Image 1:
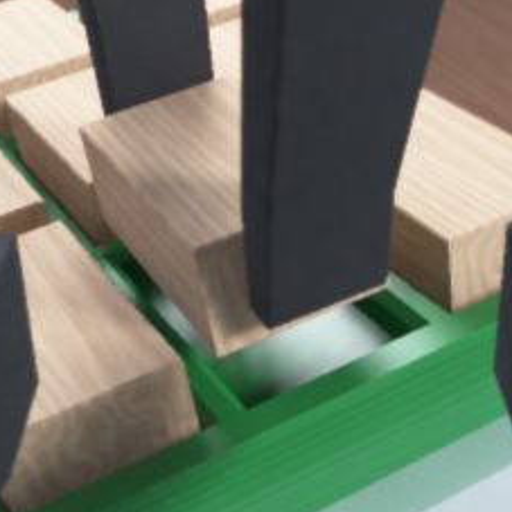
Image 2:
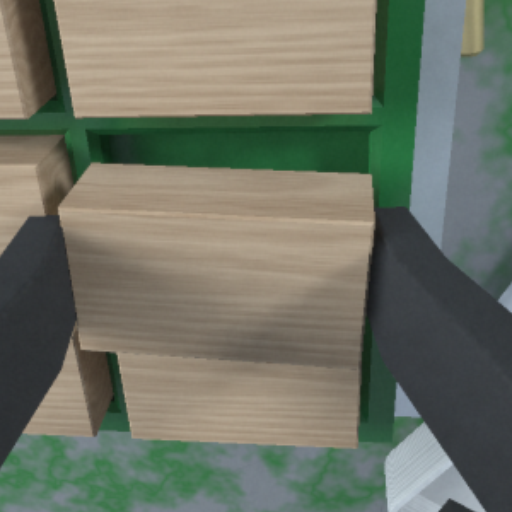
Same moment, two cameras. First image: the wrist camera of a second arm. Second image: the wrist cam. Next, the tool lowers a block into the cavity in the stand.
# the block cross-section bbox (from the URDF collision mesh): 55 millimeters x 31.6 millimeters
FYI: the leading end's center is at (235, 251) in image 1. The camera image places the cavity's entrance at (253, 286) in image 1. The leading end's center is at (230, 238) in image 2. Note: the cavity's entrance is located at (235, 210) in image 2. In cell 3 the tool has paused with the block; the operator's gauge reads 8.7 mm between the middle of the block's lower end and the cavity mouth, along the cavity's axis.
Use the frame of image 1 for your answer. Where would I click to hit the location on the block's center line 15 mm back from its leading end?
(220, 179)

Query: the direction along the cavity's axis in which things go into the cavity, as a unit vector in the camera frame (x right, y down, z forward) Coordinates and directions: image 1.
[0.13, 0.80, 0.59]

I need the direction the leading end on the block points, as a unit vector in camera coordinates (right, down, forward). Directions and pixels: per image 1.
[0.14, 0.80, 0.58]

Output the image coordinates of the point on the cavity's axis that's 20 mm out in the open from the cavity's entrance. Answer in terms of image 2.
(222, 256)

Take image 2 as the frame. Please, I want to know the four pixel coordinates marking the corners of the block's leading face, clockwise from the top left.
(95, 164), (368, 175), (356, 307), (111, 292)

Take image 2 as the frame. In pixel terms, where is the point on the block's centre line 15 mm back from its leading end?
(219, 276)

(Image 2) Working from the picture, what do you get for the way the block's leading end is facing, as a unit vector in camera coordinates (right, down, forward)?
[0.13, -0.52, 0.84]

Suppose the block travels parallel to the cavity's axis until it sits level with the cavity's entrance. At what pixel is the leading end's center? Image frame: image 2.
(235, 219)

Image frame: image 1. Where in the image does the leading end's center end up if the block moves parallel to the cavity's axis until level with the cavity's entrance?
(243, 291)

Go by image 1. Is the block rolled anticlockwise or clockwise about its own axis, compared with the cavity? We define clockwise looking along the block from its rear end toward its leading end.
Clockwise

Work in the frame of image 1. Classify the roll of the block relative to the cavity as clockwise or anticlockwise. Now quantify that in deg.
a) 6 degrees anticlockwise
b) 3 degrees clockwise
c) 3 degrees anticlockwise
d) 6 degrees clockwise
b

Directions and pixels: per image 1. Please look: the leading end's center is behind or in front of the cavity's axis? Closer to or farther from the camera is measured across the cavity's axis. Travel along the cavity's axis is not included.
In front

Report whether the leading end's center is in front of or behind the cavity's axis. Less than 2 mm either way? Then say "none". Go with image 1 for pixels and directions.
none

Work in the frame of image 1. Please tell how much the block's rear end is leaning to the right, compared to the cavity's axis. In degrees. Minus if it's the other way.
-1

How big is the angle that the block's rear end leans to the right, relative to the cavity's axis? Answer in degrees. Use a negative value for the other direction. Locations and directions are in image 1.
-1

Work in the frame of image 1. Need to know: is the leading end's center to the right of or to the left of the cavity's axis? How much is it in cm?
0.21 cm left

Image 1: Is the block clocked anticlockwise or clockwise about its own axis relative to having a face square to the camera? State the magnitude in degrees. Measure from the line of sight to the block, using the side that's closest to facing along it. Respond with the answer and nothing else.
19 degrees anticlockwise

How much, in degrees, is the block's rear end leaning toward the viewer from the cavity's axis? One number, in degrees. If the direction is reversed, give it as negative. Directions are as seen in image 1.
0

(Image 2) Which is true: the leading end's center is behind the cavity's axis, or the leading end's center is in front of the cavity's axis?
Behind

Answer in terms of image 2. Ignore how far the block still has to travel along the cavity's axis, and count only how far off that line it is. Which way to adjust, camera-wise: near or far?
Near.
